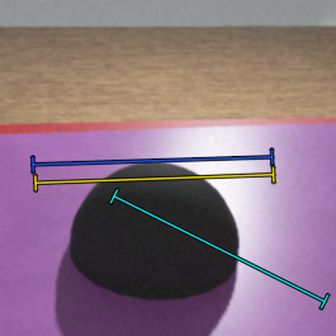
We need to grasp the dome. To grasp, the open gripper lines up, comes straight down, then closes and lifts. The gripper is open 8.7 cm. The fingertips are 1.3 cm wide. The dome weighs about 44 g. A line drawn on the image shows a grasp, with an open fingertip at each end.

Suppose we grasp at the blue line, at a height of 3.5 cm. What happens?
The fingers miss it, and close on air.
